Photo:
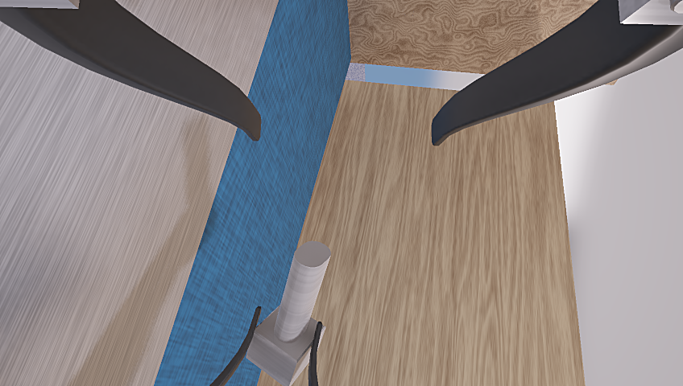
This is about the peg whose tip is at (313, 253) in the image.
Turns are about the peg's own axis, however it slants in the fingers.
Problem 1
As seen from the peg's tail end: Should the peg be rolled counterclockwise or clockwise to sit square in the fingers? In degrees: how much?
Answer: clockwise, 24 deg

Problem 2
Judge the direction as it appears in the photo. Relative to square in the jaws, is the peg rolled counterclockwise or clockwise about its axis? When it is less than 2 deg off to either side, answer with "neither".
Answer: clockwise
